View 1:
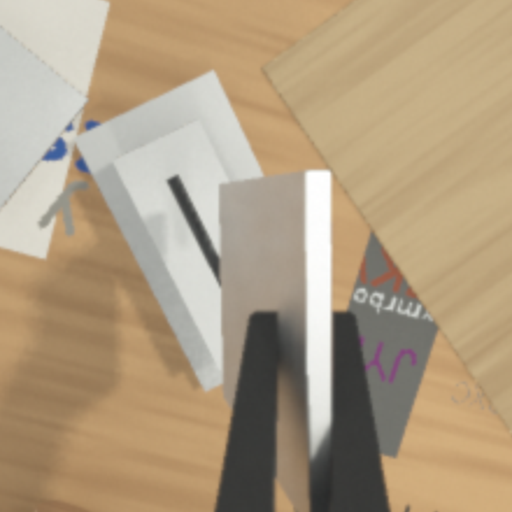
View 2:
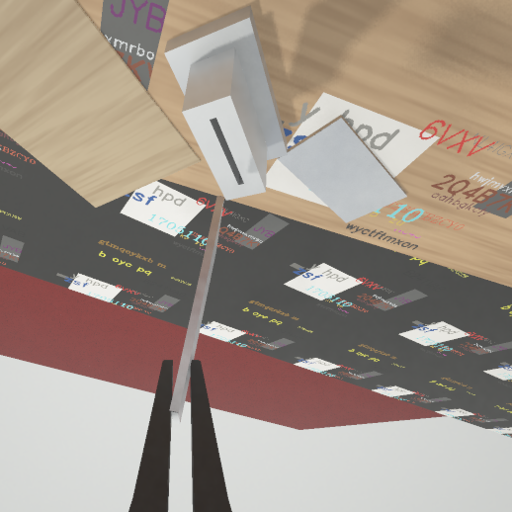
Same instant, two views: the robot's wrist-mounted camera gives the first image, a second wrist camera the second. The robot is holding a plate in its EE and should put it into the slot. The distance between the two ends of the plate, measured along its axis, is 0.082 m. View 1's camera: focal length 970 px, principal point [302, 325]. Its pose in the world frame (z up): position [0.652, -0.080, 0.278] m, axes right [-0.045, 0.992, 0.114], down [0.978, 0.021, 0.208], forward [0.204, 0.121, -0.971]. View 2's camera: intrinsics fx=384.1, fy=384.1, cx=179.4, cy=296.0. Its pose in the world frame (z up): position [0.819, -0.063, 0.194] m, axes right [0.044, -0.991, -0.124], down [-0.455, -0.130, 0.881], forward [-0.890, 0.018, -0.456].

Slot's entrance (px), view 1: [212, 257]
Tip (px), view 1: [227, 291]
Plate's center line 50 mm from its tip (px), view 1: [271, 321]
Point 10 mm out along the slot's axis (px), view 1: [213, 263]
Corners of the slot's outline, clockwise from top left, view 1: [165, 180], [178, 174], [256, 330], [244, 336]
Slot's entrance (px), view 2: [228, 154]
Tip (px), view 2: [216, 226]
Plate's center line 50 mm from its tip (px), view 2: [193, 333]
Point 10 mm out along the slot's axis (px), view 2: [226, 169]
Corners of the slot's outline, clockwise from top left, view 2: [209, 119], [216, 117], [244, 183], [238, 185]
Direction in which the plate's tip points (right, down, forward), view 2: [0.21, -0.90, 0.37]
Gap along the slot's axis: 44.7 mm
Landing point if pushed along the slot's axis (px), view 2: [224, 153]
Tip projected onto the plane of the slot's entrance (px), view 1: [220, 259]
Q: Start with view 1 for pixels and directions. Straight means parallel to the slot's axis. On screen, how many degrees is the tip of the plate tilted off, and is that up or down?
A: 5°, down
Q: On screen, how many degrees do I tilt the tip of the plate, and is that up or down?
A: 5°, up
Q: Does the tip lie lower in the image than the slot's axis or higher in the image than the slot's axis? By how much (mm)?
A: Lower, 0.6 mm
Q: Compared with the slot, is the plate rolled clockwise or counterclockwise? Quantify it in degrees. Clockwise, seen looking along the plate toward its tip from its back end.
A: Clockwise, 25 degrees
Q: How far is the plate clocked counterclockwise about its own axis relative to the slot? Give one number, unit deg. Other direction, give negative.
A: -25
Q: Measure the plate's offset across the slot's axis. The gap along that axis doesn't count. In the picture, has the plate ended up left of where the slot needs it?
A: No
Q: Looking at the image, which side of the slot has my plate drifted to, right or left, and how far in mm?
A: Right, 2.1 mm
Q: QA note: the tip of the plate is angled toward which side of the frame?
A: Left
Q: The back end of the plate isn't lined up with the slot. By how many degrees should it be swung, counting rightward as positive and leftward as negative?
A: -5°
